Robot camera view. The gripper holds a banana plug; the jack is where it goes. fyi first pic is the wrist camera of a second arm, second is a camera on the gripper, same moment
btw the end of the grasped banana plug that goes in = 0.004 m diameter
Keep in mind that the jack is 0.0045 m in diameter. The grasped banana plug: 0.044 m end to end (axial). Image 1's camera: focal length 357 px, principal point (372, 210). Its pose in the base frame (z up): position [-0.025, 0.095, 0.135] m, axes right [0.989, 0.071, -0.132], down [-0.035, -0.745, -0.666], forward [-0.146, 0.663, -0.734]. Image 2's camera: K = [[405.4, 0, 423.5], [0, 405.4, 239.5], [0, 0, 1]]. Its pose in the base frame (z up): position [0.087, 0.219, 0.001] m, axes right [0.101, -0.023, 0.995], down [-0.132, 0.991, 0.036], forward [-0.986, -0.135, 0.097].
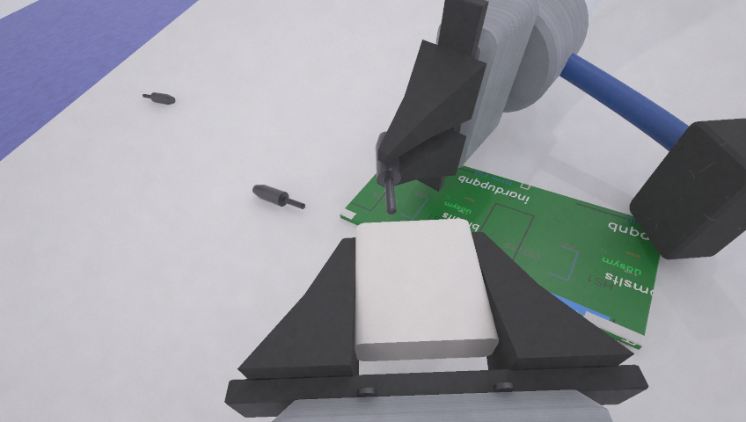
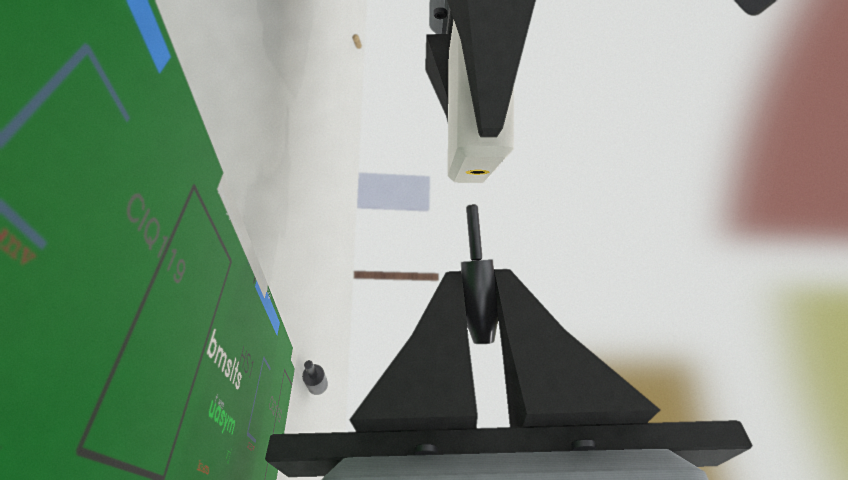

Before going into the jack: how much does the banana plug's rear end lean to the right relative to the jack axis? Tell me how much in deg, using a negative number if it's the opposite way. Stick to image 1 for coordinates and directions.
0.2
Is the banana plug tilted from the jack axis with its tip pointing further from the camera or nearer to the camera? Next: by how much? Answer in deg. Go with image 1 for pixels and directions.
Further, 5.5°
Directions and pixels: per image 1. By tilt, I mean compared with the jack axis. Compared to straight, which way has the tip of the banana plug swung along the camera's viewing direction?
Away from the camera
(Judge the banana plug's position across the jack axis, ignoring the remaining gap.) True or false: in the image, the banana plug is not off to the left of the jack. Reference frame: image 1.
False
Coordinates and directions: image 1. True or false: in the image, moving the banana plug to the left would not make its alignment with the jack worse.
False
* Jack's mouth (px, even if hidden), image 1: (409, 228)
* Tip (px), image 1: (391, 212)
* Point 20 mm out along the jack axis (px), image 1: (405, 191)
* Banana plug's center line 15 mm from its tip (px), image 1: (389, 184)
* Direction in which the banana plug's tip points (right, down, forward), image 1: [0.03, 0.81, -0.59]
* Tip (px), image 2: (471, 204)
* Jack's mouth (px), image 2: (477, 172)
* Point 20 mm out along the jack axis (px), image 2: (477, 237)
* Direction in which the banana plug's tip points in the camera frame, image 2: [-0.08, -1.00, 0.04]
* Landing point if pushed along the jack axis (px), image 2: (472, 176)
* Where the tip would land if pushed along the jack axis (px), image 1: (392, 230)
